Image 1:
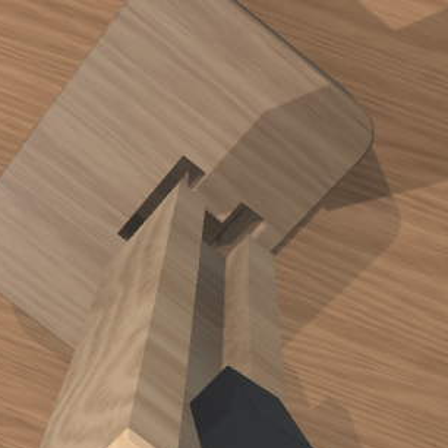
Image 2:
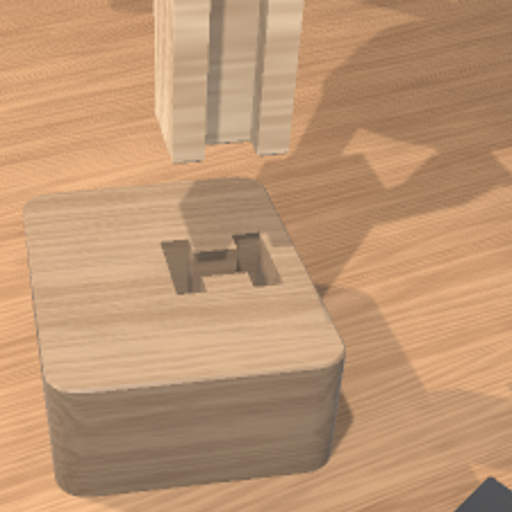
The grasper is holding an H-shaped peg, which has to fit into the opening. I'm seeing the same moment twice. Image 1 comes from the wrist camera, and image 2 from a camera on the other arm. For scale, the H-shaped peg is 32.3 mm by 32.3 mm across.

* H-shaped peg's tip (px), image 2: [219, 133]
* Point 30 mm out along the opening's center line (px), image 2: [223, 168]
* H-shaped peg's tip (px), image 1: [187, 259]
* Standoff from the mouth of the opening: 39.4 mm
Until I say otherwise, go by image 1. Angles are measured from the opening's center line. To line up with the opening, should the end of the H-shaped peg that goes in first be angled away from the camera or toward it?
away
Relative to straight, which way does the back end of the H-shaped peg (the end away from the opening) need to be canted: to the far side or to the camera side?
Camera side
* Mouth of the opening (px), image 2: [219, 262]
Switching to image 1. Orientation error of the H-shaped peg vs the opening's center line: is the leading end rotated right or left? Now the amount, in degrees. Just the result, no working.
Right, 2 degrees
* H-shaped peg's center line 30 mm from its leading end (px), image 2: [224, 21]
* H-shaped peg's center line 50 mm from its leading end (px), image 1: [175, 337]
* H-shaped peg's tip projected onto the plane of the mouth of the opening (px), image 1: [189, 219]
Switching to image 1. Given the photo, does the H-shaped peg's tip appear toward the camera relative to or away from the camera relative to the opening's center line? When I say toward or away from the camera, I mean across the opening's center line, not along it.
Toward
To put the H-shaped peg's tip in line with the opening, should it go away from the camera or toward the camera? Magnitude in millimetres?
Away, 2.3 mm
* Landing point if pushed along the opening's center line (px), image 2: [214, 259]
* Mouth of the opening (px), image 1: [189, 226]
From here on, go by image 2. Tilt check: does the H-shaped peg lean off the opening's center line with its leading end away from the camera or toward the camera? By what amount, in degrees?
Away, 3 degrees
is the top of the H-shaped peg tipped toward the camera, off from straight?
yes
